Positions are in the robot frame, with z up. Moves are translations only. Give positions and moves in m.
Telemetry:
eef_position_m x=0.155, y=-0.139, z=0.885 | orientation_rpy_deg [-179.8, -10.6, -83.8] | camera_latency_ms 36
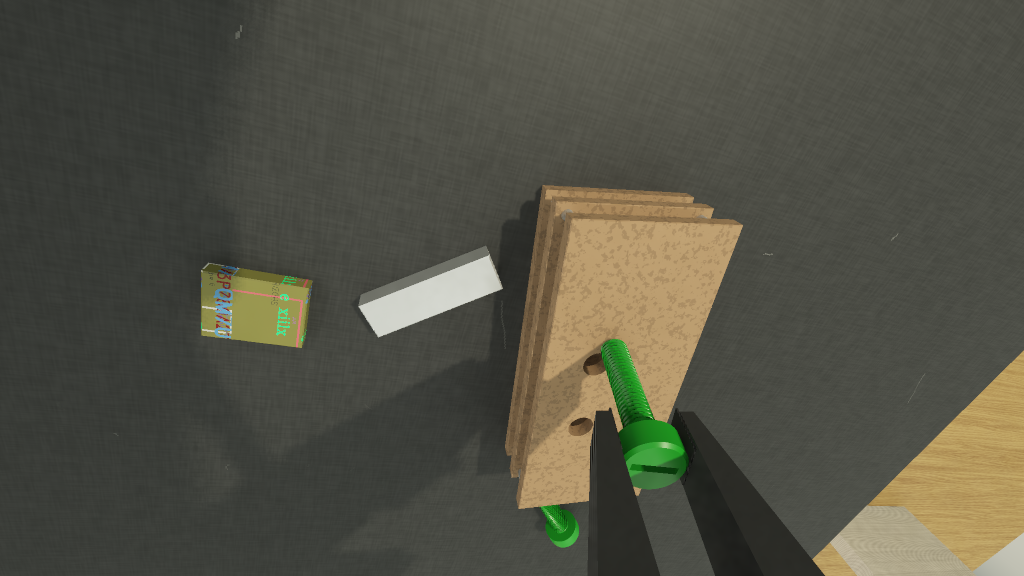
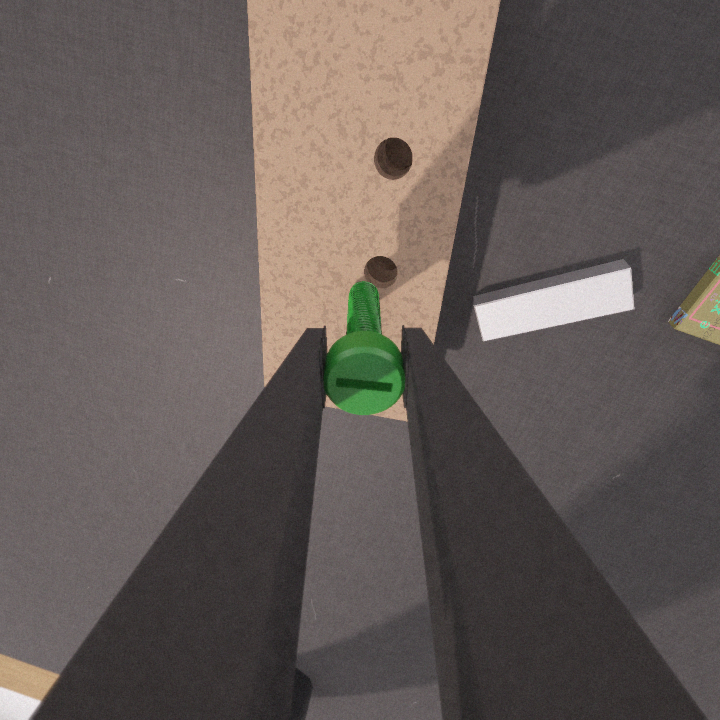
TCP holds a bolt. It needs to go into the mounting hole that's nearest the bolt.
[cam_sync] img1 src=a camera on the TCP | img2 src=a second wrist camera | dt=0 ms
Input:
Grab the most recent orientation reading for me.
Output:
[-179.8, -10.6, -83.8]
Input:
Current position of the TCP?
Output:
x=0.155, y=-0.139, z=0.885
